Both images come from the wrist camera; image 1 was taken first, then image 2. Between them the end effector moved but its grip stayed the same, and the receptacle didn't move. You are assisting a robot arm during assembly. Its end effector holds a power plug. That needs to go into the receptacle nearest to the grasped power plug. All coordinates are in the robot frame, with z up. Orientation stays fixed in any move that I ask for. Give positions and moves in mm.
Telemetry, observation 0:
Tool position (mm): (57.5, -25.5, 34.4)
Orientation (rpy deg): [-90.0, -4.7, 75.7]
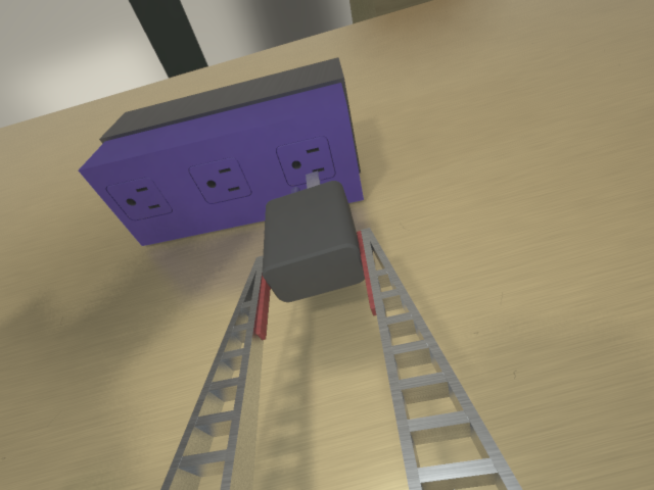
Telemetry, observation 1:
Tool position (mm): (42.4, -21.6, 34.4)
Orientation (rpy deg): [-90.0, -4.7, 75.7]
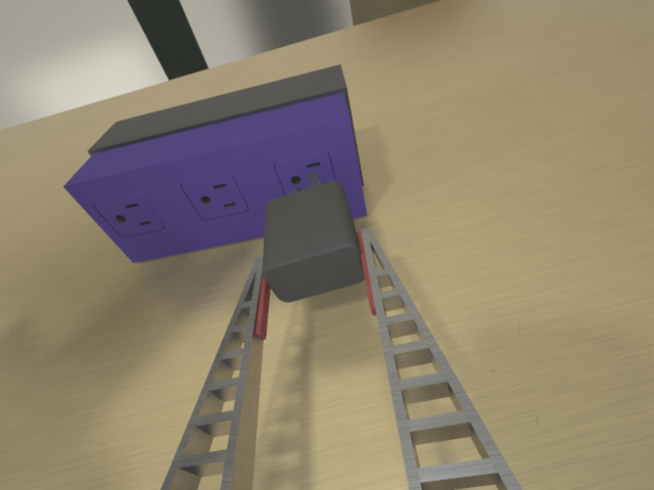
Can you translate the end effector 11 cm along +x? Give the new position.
(152.4, -21.6, 34.4)
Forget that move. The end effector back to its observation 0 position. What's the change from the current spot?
(15.1, -3.9, 0.0)
